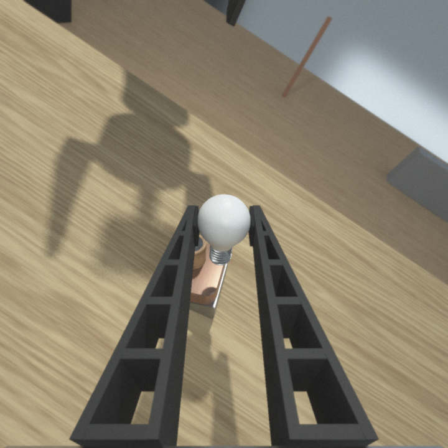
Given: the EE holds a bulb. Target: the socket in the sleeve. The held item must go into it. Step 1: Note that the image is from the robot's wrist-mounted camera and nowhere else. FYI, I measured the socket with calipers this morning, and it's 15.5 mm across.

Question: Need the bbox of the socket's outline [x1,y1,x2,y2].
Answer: [180, 235, 203, 251]
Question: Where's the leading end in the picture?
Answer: x=219, y=257
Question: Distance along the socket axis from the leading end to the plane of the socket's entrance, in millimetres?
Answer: 6.3 mm
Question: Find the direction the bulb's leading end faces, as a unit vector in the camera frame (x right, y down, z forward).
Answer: [-0.08, 0.73, 0.68]
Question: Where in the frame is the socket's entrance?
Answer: x=192, y=243
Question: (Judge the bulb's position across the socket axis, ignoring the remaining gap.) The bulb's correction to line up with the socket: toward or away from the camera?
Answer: Away
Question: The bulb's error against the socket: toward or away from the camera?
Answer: Toward
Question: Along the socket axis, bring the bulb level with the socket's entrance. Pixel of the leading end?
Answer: x=219, y=263
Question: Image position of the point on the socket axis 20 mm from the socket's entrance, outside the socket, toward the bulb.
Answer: x=191, y=222
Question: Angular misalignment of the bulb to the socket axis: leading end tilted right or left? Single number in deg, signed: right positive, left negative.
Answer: -2
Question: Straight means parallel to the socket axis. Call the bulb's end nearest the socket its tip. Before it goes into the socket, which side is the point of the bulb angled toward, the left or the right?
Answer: It's angled toward the left.
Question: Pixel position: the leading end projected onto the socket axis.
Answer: x=191, y=237
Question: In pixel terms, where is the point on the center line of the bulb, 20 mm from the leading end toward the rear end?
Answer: x=222, y=235
